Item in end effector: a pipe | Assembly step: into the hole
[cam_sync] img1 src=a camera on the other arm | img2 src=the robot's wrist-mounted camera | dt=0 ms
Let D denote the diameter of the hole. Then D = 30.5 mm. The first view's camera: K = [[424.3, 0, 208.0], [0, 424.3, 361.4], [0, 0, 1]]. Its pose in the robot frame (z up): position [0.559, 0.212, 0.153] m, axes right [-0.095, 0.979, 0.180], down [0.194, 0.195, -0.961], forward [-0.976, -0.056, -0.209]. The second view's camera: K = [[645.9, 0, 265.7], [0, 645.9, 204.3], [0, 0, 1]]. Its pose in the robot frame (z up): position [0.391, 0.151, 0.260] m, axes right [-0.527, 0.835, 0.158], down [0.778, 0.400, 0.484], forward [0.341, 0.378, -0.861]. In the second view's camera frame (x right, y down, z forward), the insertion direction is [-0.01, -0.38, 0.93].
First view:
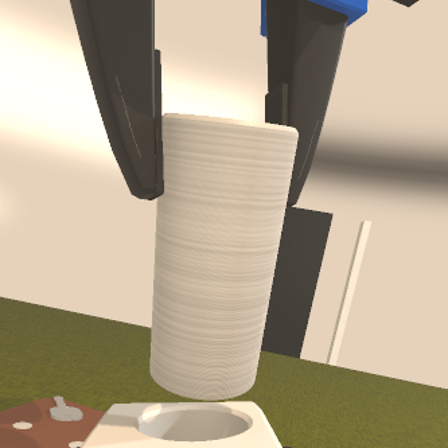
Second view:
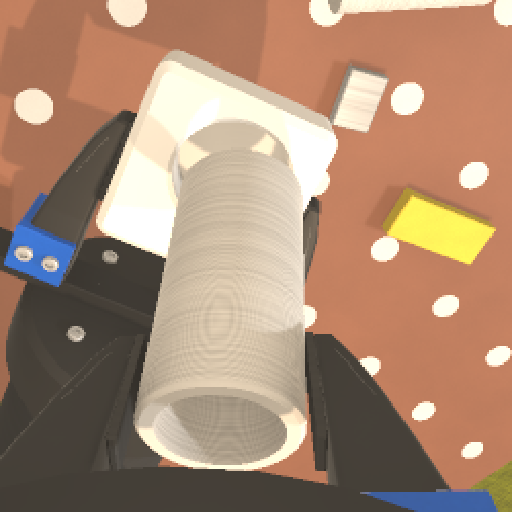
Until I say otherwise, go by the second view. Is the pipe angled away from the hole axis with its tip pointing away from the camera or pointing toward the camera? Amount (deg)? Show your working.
If it were straight, the pipe would be seen about 22° from end-on
It's seen about 41° from end-on
Its rear end leans 41 - 22 = 19° away from the camera, so its tip points toward the camera
Answer: toward, 19°
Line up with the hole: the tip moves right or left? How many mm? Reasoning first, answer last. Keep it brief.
Tip at (241, 198), hole at (230, 180)
Gap along the axis ≈ 13.7 mm
Pushed straight in, it lands at (242, 178)
Its miss has a component of 12.0 px right
Scale that way ≈ 3.88 px/mm
Offset = 12.0 / 3.88 = 3.1 mm
Answer: left, 3.1 mm
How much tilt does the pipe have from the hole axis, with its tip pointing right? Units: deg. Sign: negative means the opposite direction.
0
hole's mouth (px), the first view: (193, 420)
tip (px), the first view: (202, 371)
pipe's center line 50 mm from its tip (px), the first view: (224, 175)
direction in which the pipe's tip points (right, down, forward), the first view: [-0.10, 0.88, 0.47]
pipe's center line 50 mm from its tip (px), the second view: (224, 379)
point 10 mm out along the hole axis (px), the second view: (228, 194)
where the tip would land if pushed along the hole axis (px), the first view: (203, 418)
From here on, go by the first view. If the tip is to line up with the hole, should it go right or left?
left
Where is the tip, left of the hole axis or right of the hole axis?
right
